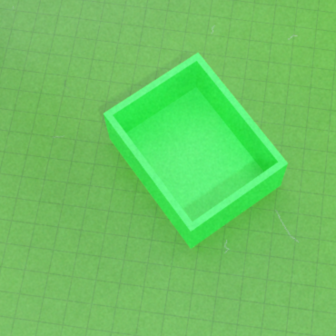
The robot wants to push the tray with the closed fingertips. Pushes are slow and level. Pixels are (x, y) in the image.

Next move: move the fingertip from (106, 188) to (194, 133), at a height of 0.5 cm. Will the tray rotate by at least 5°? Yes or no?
Yes

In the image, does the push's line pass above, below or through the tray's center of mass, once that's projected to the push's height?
Above it

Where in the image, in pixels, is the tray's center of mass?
(194, 153)

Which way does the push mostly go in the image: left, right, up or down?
right
